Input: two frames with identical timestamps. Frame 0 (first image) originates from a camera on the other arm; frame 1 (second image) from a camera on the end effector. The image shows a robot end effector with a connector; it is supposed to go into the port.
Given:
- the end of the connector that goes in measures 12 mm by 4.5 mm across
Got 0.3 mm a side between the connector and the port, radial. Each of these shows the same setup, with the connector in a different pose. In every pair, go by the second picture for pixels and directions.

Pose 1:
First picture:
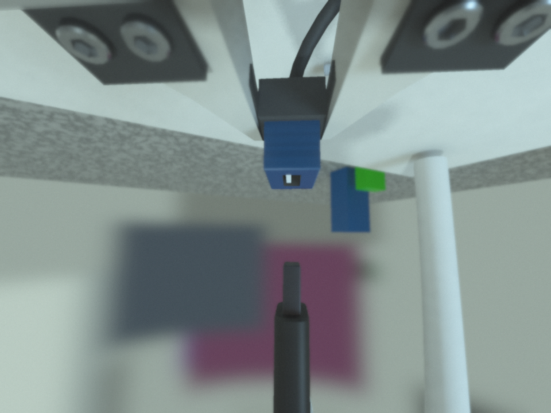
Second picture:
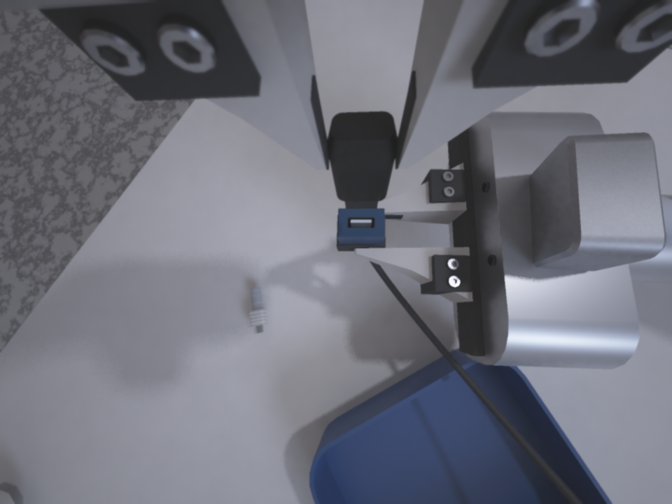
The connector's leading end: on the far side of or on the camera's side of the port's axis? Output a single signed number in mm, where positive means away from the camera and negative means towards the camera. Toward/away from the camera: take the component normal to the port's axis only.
0.0
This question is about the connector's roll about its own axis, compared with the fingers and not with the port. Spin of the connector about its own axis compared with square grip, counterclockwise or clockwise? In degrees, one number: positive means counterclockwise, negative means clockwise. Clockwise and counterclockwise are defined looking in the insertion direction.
0
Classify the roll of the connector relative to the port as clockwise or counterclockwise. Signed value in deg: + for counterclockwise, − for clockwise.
0
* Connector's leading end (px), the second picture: (361, 203)
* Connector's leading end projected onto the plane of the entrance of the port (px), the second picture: (361, 222)

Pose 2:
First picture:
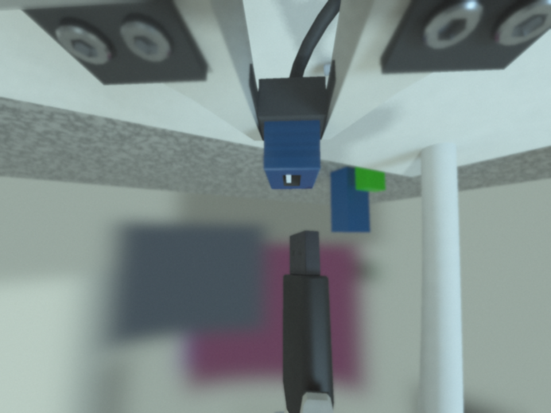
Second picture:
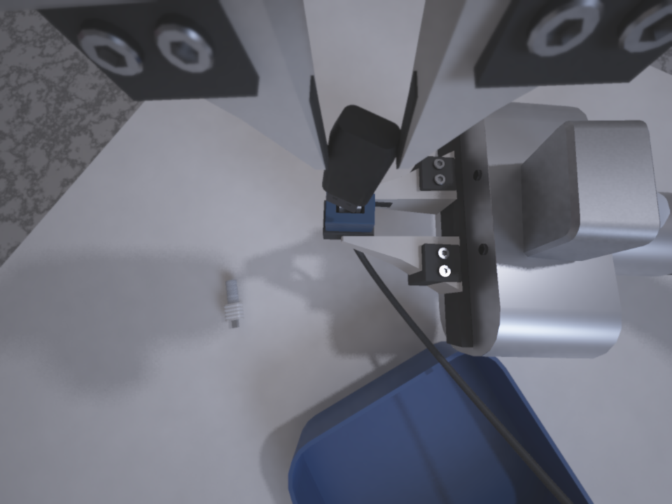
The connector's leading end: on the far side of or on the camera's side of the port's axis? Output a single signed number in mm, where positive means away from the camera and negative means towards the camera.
-3.8
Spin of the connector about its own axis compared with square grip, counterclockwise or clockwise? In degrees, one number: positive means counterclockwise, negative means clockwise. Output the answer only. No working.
-21
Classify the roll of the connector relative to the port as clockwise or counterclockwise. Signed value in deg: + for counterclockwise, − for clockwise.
-21
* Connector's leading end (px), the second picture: (342, 201)
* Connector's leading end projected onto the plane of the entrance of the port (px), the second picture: (341, 214)

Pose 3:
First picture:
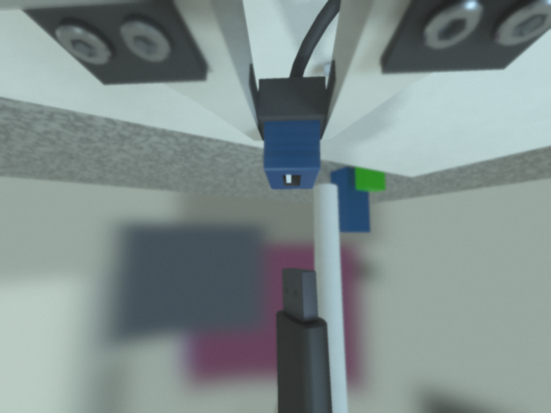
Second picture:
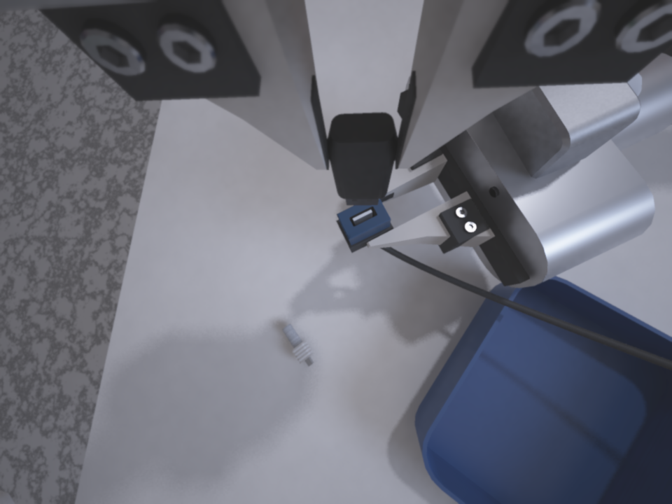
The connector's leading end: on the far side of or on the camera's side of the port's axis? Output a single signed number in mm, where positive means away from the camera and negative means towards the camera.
-1.6
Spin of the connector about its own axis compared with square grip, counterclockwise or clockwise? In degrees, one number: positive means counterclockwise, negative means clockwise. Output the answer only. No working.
0
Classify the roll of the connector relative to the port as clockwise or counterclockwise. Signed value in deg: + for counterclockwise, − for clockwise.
-27
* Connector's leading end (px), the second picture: (362, 199)
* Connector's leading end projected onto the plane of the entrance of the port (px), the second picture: (364, 219)
